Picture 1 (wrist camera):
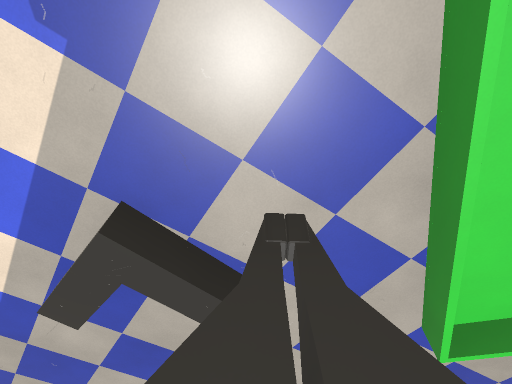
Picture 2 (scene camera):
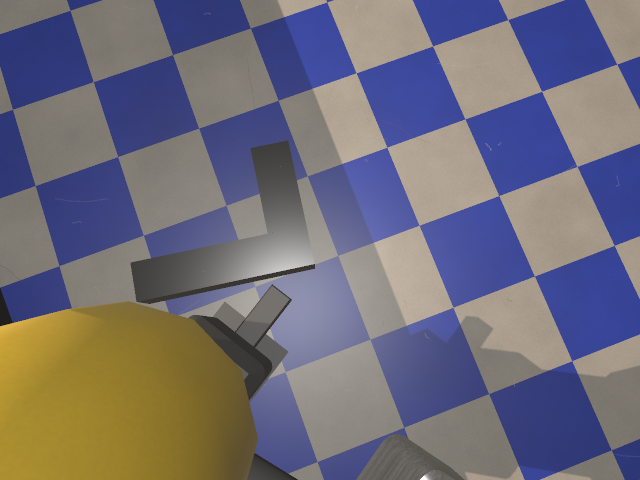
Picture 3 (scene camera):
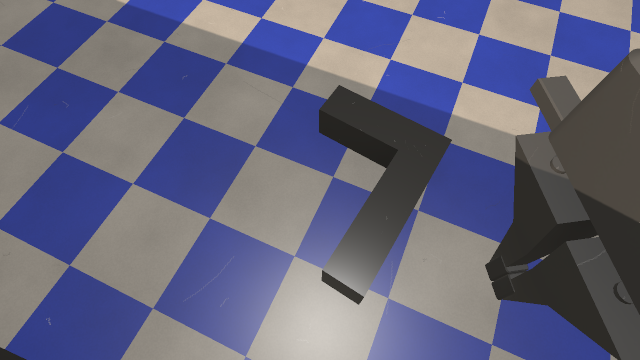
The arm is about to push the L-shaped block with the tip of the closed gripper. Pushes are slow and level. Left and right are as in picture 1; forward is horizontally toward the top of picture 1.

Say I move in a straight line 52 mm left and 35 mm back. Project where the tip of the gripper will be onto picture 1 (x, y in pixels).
(166, 281)

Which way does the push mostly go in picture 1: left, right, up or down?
left

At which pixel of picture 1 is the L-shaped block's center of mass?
(155, 280)

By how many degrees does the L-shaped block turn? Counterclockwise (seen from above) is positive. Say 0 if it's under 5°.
0
